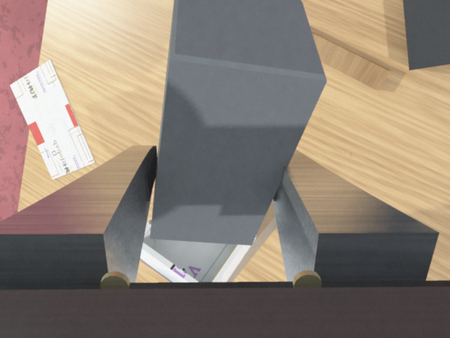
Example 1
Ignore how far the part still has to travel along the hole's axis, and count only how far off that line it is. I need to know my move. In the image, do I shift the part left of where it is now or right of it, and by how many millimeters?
Left of it, 2.6 mm
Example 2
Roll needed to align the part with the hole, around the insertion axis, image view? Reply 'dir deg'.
cw 35
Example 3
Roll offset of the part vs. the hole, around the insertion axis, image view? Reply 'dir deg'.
ccw 35
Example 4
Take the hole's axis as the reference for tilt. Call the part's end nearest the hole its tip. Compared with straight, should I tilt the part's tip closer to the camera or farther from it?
Farther from the camera.
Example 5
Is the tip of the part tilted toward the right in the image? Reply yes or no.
no
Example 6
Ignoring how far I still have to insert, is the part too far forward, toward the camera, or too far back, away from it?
It's too far forward.
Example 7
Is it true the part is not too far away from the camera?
Yes
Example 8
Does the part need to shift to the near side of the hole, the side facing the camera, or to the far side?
far
